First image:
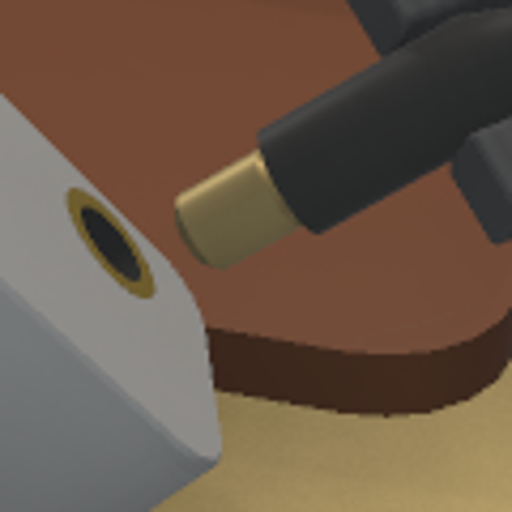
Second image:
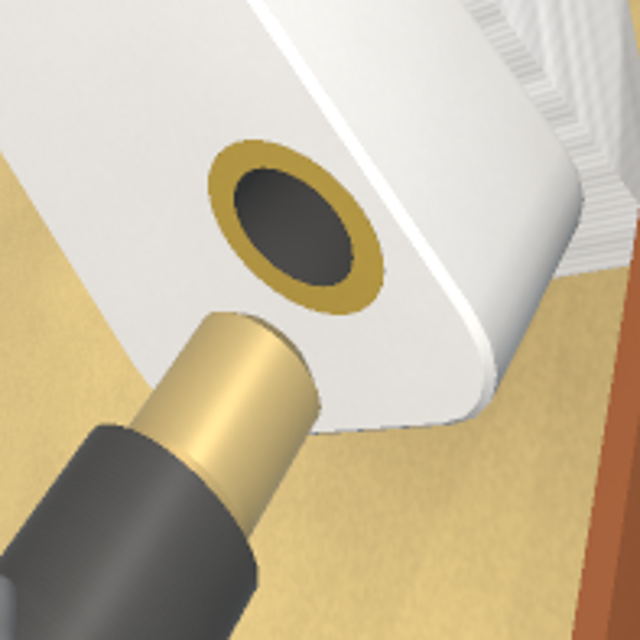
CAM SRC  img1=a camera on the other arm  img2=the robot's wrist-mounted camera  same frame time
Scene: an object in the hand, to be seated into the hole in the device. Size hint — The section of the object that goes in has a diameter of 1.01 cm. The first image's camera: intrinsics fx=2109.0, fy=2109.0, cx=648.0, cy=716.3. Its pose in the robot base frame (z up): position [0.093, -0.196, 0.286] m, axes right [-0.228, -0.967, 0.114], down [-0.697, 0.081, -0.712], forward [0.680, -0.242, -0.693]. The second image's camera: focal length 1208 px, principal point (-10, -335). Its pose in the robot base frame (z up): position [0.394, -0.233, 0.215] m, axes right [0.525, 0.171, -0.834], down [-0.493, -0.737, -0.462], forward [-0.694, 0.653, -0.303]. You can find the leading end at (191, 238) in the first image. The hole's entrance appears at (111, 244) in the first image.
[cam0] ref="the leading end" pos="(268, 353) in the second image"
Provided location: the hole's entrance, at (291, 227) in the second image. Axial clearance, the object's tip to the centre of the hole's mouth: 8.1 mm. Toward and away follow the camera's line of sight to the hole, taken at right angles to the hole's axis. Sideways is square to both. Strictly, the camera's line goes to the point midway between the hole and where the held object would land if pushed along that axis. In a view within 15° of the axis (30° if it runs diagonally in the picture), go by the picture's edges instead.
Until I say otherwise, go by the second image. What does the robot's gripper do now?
Tilt the object's rear end 2.3° to the left and 5.0° nearer to the camera, pivoting on its leading end. Shift the object 3.9 mm to the left and 3.1 mm nearer to the camera. Then slide it straight in.
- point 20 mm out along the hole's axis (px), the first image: (243, 148)
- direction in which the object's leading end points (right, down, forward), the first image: [-0.88, 0.42, 0.23]
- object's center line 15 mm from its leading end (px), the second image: (160, 523)
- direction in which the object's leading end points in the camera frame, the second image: [0.64, -0.38, 0.67]
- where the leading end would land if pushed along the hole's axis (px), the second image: (317, 283)
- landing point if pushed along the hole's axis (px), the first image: (139, 275)
